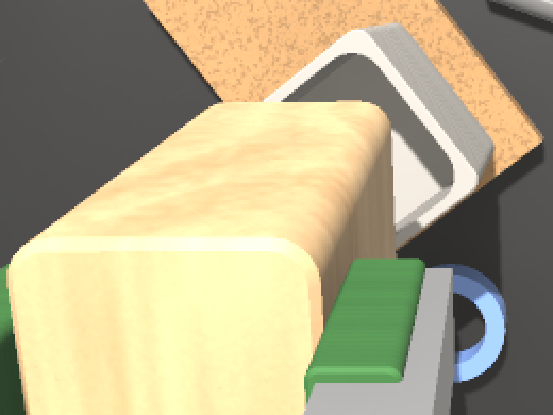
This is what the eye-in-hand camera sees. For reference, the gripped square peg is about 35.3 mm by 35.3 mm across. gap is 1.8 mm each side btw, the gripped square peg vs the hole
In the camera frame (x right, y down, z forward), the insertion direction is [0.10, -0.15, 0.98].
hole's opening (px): [344, 163]
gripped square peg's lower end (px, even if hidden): [299, 194]
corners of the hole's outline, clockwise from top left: [224, 146], [357, 39], [467, 180], [332, 283]
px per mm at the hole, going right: 4.5
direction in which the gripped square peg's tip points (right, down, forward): [0.03, -0.25, 0.97]
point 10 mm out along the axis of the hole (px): [334, 171]
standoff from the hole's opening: 36.6 mm
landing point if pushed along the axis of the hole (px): [343, 161]
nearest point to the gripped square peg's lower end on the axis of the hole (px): [300, 196]
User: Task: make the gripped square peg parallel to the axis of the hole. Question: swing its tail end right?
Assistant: no
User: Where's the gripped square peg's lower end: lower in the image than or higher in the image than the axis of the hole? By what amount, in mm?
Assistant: higher, 0.5 mm
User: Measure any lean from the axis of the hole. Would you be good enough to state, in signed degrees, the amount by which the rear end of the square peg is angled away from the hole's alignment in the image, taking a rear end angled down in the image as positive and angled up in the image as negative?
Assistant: +6°
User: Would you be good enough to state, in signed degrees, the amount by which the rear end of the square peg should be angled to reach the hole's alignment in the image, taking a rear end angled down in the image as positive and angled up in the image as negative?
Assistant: -6°
